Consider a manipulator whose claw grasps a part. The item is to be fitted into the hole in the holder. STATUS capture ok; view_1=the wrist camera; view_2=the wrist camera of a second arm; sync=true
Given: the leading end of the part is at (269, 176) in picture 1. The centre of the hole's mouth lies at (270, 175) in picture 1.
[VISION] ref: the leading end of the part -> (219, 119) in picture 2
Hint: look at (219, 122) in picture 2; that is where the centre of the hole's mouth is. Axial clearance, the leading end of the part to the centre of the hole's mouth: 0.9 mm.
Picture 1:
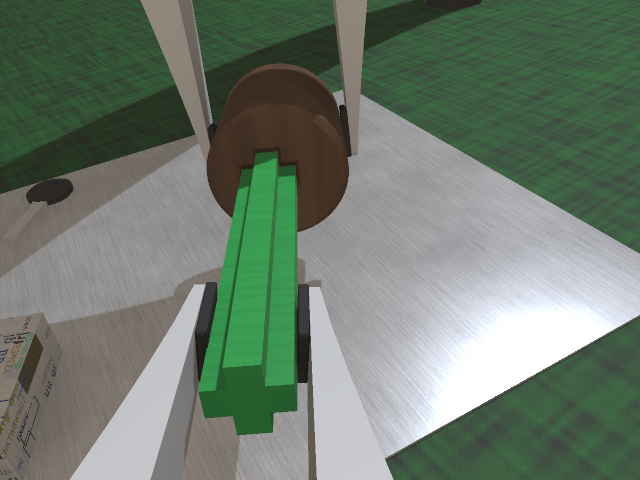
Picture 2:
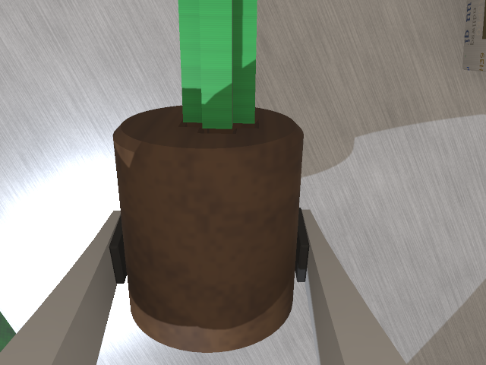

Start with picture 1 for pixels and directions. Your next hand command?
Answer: It's lined up and straight, so slide it straight in.
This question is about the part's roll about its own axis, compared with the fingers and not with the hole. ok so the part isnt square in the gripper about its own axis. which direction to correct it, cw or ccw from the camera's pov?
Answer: cw
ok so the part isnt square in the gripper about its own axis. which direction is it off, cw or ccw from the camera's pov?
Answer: ccw
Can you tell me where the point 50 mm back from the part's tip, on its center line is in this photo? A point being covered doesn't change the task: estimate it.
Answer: (262, 257)
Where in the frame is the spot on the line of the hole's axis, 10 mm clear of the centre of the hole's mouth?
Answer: (268, 188)
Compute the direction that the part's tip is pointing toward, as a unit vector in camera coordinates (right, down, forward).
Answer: [-0.03, -0.51, 0.86]
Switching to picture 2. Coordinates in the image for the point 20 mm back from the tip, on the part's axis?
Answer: (219, 35)
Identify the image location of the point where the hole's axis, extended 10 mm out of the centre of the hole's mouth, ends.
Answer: (219, 82)
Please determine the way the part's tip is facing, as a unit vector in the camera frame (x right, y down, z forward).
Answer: [-0.01, 0.93, 0.38]
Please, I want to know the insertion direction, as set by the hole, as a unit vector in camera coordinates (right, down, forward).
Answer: [-0.01, 0.93, 0.38]
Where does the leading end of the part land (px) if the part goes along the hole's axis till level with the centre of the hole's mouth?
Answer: (219, 122)
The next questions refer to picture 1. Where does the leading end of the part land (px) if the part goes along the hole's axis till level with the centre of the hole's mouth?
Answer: (269, 175)
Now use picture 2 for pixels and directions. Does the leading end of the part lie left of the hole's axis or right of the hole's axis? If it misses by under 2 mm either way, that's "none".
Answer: none
